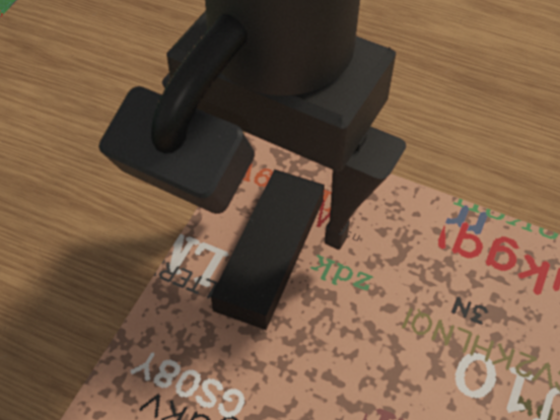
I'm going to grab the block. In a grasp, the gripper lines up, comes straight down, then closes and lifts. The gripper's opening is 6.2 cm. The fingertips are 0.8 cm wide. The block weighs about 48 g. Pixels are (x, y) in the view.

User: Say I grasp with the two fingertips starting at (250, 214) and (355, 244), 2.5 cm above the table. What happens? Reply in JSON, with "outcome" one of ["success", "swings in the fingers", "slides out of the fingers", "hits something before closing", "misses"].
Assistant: {"outcome": "misses"}
